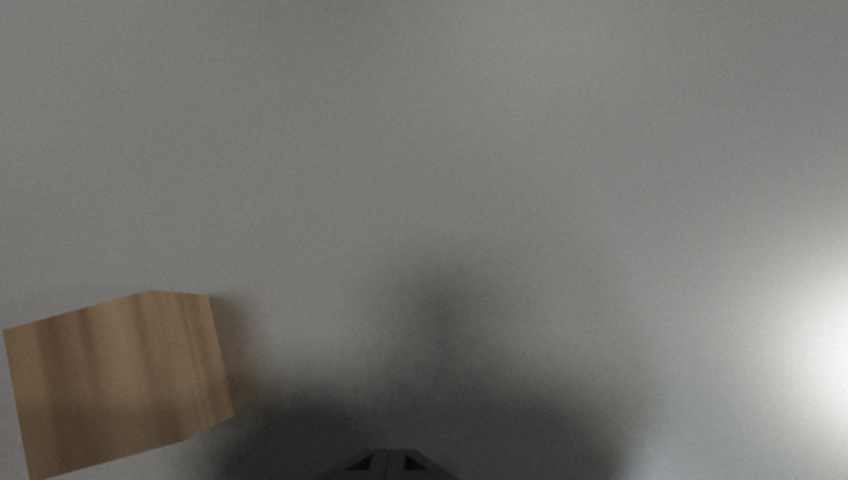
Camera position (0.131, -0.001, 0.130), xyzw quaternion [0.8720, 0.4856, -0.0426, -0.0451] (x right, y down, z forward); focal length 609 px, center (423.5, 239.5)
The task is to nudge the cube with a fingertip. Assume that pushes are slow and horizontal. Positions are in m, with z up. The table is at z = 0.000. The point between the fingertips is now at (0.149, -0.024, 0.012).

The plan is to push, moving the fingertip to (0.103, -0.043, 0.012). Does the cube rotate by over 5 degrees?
Yes

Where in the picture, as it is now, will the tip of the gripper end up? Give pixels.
(180, 302)

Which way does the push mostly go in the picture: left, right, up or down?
left
